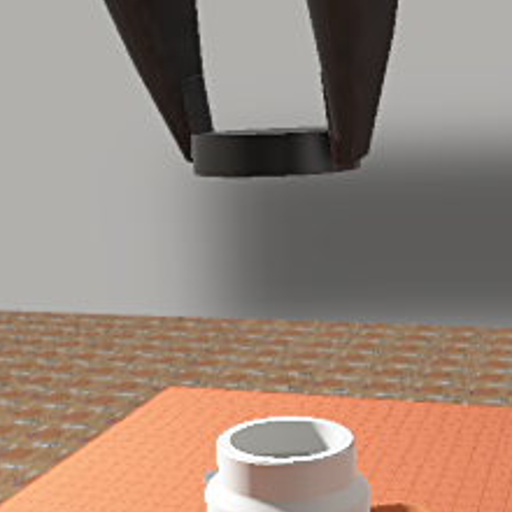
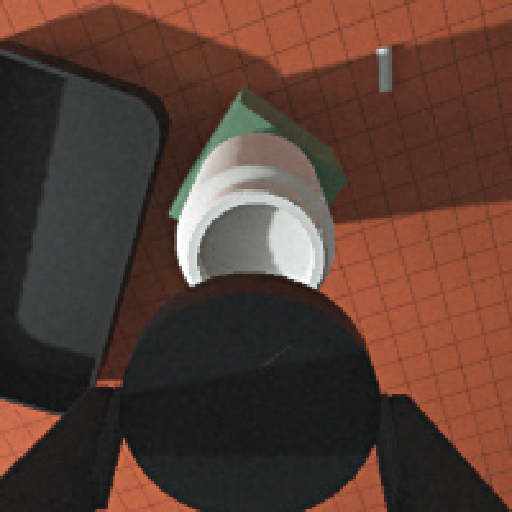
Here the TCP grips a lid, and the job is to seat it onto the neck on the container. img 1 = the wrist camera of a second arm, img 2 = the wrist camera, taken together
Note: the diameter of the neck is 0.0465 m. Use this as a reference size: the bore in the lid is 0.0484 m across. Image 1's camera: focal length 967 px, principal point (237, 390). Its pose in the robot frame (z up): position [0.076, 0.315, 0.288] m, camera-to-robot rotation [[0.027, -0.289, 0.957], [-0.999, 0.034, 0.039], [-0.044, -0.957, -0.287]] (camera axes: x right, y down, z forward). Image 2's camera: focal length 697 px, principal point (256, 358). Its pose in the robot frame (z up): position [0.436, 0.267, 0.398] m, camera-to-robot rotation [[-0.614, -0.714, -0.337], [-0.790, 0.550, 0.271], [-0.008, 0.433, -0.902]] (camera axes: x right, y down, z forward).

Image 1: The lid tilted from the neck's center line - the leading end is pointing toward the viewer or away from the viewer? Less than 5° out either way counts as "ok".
ok

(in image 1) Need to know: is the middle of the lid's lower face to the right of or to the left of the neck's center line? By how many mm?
0.2 mm left

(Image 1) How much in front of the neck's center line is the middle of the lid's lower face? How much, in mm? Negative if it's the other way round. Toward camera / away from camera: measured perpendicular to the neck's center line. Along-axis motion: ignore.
-0.1

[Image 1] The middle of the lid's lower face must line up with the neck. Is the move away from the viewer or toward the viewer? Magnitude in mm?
0.1 mm toward
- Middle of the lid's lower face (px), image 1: (276, 170)
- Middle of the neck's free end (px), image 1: (285, 437)
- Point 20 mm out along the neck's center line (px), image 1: (284, 380)
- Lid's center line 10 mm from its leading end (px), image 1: (275, 137)
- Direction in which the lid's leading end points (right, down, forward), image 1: [0.04, 0.96, 0.29]
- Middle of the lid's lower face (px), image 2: (251, 387)
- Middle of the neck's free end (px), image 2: (255, 261)
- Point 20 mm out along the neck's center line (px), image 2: (255, 281)
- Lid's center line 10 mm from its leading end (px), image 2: (250, 411)
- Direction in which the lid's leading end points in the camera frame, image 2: [0.01, -0.43, 0.90]
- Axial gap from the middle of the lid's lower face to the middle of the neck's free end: 87.9 mm
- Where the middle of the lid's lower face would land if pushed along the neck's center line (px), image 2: (254, 261)
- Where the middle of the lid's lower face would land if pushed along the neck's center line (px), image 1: (285, 437)

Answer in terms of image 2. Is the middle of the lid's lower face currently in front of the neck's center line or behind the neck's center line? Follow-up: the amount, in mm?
0.0 mm
